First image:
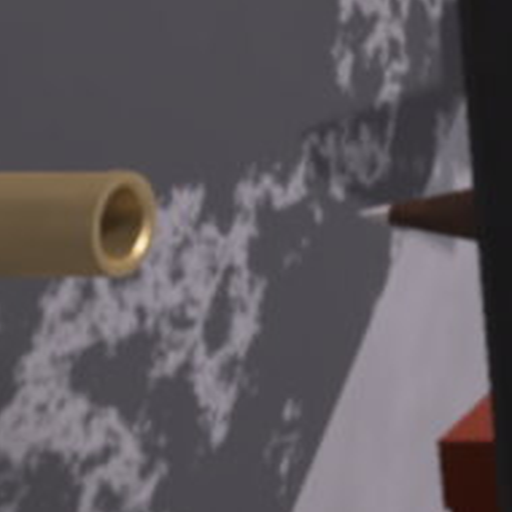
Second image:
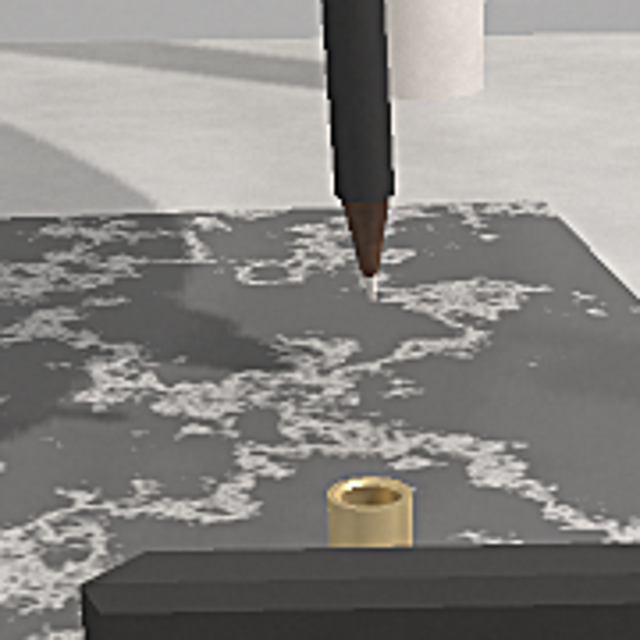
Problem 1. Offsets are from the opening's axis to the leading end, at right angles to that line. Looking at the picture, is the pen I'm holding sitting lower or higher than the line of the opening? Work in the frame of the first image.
higher

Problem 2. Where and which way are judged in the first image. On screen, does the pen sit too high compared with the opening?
Yes

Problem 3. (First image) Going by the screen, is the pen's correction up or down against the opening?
The correction is down on the screen.
